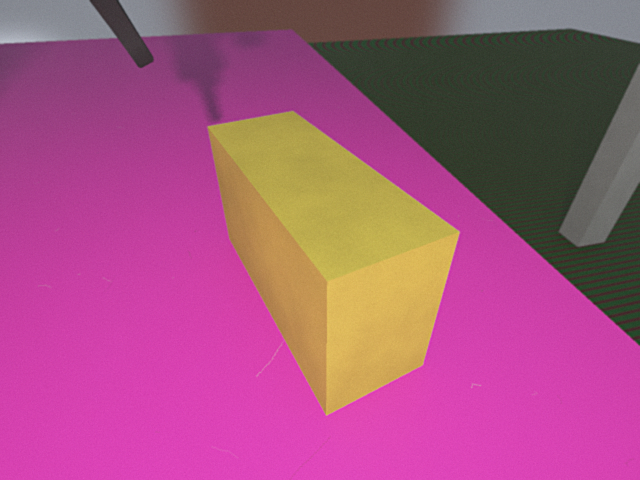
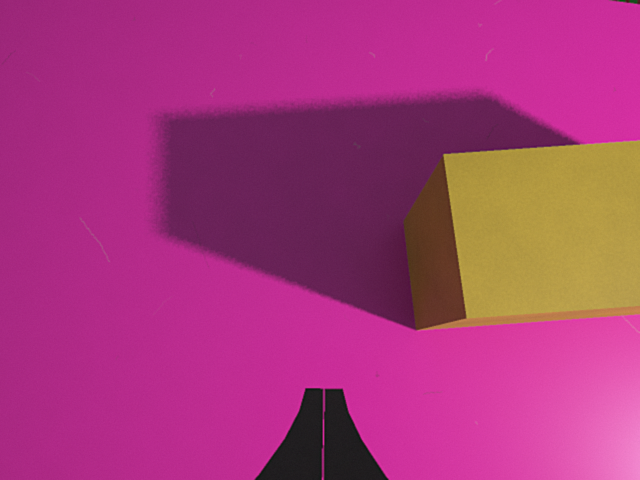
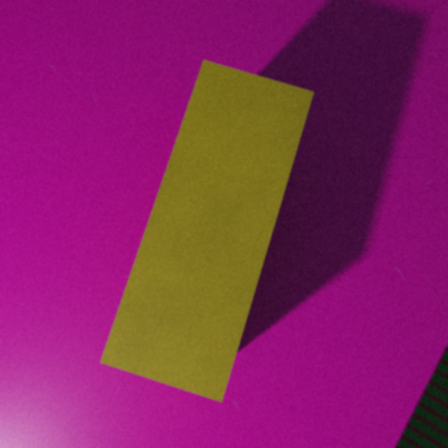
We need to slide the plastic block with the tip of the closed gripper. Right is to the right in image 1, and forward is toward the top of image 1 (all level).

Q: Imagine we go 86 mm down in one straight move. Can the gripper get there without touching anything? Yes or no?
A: Yes
